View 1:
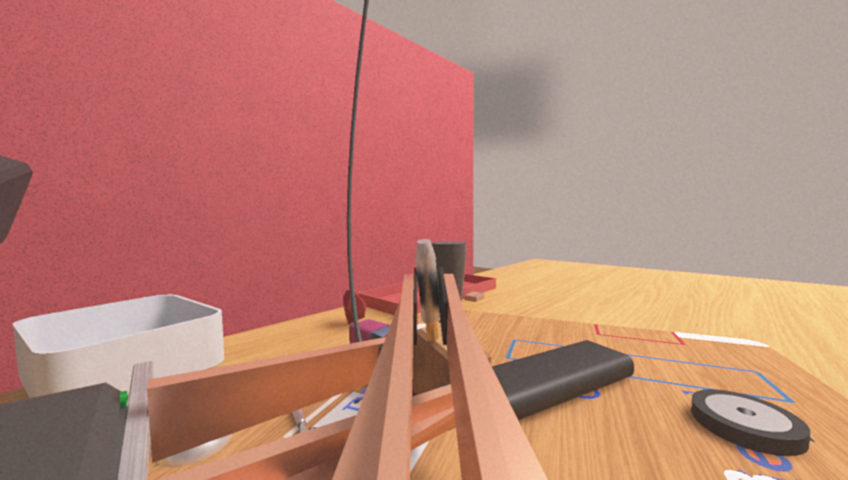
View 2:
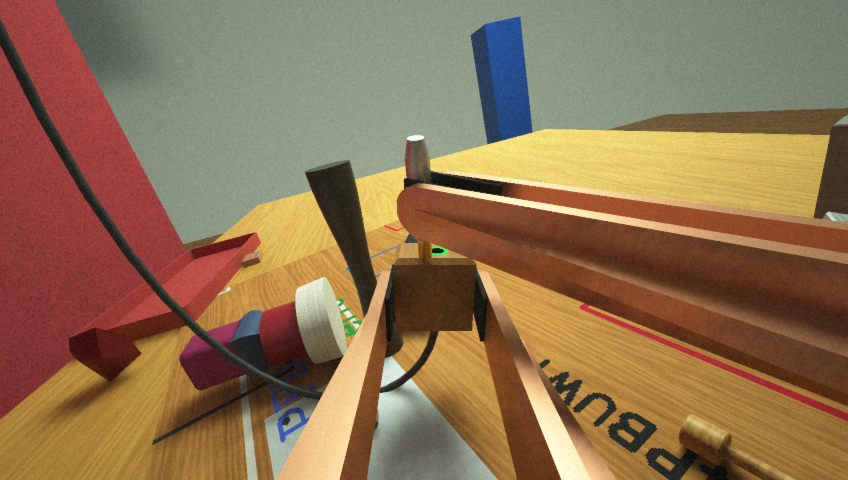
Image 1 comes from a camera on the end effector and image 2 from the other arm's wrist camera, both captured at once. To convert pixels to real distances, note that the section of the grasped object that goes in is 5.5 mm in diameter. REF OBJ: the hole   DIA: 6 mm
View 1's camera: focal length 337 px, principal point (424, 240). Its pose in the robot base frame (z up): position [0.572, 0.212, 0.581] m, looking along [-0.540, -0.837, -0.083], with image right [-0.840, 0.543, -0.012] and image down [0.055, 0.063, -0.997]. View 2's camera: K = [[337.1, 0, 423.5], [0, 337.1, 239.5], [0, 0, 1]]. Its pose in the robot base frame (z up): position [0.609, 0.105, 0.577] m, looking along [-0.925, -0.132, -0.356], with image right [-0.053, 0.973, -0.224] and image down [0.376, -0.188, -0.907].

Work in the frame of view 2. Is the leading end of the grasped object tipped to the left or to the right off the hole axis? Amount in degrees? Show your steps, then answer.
Leading end at (425, 257)
30 mm back along its center line: (419, 189)
If it were straight, that would be at (425, 183)
The difference has a component of 5.6 px to the left
At about 2.78 px/mm, that's 5.6 / 2.78 = 2.0 mm
Its rear end leans asin(2.0 / 30) = 4° that way, so its leading end points to the right
Answer: right, 4°
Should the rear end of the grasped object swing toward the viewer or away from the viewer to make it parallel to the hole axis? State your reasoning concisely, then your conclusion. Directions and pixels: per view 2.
Leading end at (425, 257)
30 mm back along its center line: (419, 189)
If it were straight, that would be at (425, 183)
The difference has a component of 3.7 px toward the viewer
At about 0.64 px/mm, that's 3.7 / 0.64 = 5.8 mm
Its rear end leans asin(5.8 / 30) = 11° that way, so its leading end points away from the viewer
Answer: away
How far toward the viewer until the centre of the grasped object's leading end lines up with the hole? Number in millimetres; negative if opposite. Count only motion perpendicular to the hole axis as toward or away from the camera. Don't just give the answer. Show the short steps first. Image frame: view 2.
View 2: leading end at (425, 257), hole at (437, 250)
View 1: leading end at (432, 338), hole at (452, 340)
Let g be the gap along the axis, d the offset away from view 2's camera, and s the offset to the right in view 2
s ≈ -4.7 mm
In view 2 it looks -2.9 mm out along the axis: 0.91 g + 0.41 d + 0.01 s = -2.9
In view 1 it looks -9.1 mm across the axis (right is positive): 0.73 d + 0.69 s = -9.1
Solving: g = 0.5 mm, d = -8.0 mm
Answer: -8.0
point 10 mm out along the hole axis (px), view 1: (455, 321)
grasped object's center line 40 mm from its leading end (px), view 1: (425, 259)
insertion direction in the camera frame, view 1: [-0.11, 0.96, 0.27]
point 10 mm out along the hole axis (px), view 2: (437, 228)
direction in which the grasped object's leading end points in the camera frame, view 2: [0.07, 0.83, 0.55]
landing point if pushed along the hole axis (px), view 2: (425, 258)
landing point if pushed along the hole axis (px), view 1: (432, 339)
